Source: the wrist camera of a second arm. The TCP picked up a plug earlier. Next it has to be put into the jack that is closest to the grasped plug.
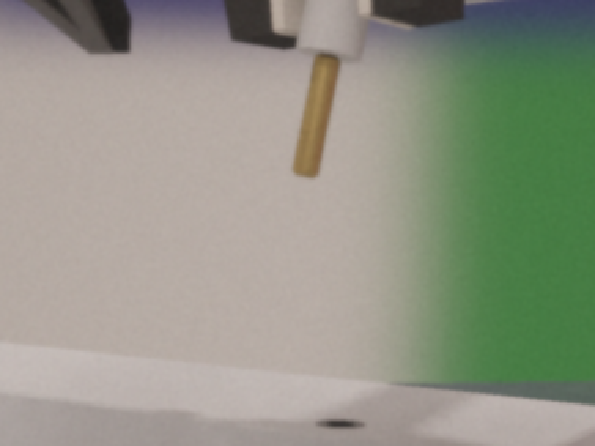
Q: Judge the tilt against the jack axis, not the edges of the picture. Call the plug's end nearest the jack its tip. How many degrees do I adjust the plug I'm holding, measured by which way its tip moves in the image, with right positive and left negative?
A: 10.3°
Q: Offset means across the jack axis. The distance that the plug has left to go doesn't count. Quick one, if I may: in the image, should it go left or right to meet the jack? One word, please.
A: right
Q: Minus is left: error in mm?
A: -6 mm
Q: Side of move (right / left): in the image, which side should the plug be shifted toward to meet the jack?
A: Right
